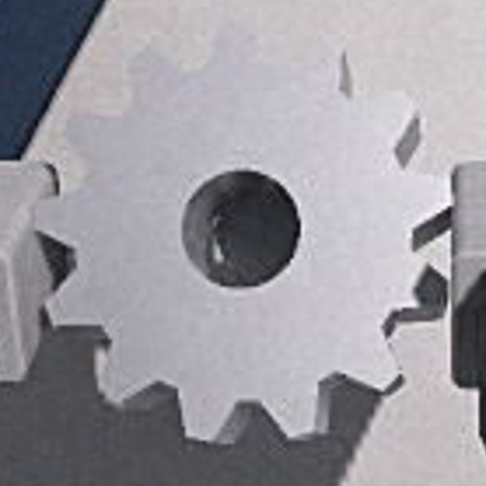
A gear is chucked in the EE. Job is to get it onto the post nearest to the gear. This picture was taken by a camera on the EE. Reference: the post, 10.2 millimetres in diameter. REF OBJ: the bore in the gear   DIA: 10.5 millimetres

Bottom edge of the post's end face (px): x=266, y=282
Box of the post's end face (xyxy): [215, 179, 319, 282]
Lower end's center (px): x=259, y=250
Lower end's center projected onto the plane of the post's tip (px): x=261, y=254
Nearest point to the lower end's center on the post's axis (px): x=265, y=226
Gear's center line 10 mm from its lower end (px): x=246, y=235
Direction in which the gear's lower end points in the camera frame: [0.00, 0.19, 0.98]
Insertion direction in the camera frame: [-0.06, 0.18, 0.98]

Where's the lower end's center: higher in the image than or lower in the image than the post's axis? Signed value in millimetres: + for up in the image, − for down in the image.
-2
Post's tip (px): x=267, y=231
